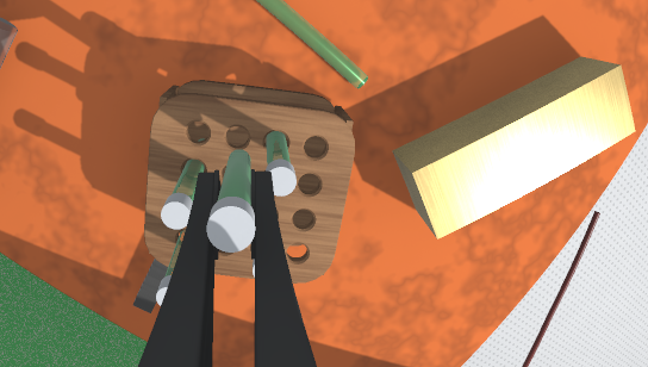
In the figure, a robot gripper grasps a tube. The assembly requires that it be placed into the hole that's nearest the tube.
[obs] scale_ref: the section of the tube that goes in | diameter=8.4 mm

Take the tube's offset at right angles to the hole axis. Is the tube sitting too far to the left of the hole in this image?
No

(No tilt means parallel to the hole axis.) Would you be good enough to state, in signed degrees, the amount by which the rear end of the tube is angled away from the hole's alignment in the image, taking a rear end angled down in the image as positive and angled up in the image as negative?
-7.3°

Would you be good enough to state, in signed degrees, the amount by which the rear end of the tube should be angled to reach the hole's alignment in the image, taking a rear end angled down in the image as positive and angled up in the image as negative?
+7.3°

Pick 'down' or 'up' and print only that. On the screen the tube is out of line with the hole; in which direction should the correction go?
up

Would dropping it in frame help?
No

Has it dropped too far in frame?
Yes
